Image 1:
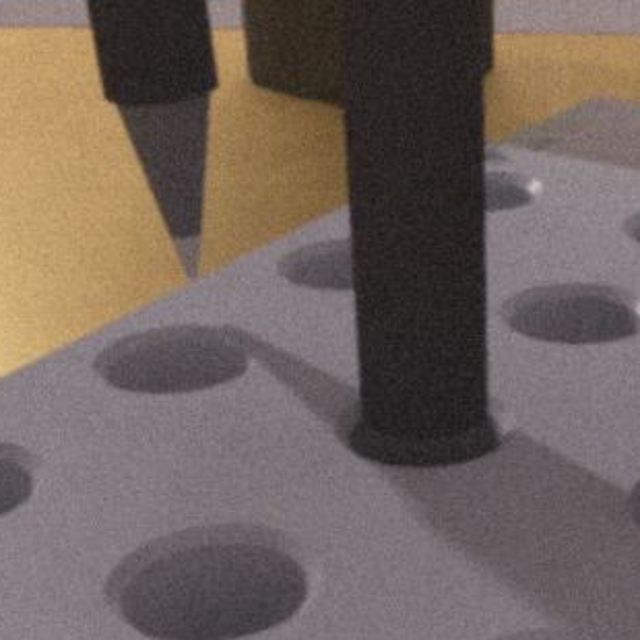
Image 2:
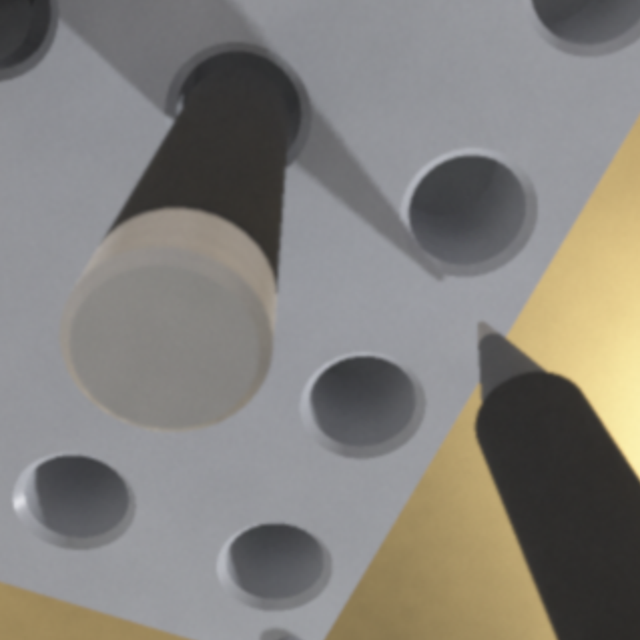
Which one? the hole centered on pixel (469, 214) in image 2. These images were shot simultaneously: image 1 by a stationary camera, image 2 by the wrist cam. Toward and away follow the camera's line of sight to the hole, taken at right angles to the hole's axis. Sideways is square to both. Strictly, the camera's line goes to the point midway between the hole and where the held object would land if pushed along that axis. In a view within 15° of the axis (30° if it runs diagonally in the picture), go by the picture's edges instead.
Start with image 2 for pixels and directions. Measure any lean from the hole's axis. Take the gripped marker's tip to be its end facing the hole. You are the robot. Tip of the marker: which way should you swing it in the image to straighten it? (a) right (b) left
a
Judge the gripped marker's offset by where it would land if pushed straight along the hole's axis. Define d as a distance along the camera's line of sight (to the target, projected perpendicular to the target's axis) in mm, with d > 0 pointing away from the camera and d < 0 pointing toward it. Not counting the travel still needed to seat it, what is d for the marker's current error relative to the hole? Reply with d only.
17.5
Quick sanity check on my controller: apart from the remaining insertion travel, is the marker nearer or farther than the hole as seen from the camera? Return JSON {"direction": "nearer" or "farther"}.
{"direction": "farther"}
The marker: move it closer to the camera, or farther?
Closer
